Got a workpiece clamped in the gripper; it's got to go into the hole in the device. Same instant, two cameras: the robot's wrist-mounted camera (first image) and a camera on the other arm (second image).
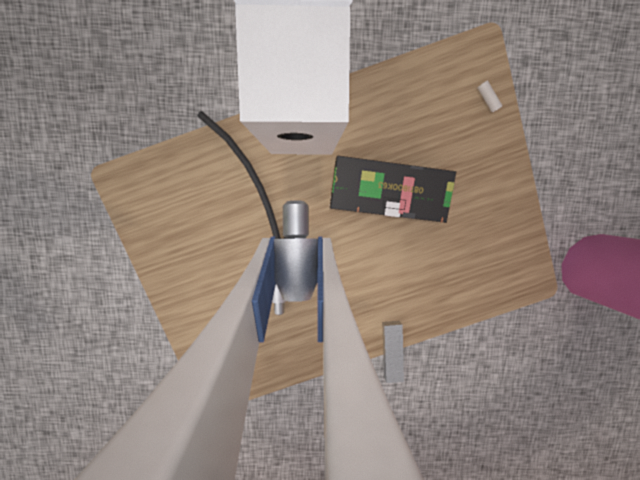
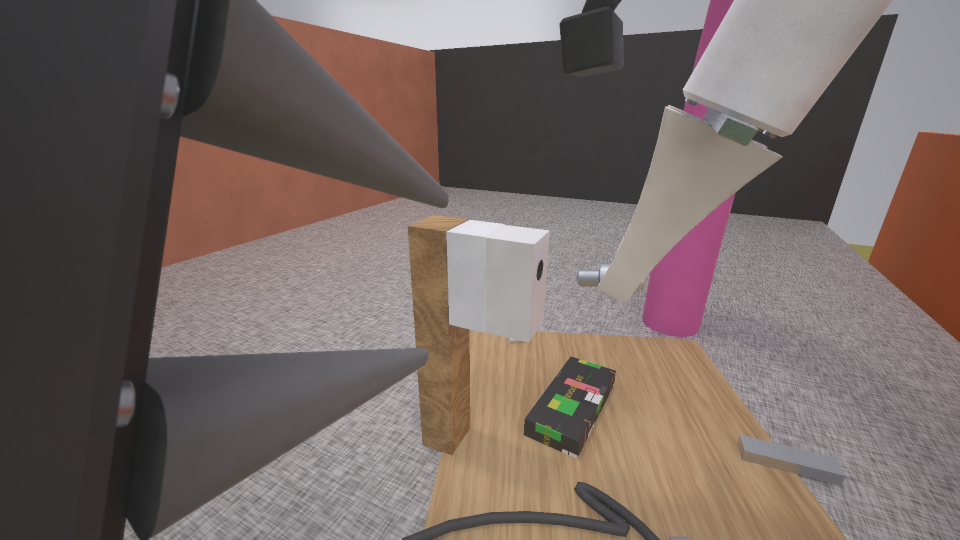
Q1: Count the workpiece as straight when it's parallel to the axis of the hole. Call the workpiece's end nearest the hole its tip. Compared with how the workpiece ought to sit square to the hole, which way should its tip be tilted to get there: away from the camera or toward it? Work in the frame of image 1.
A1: Toward it
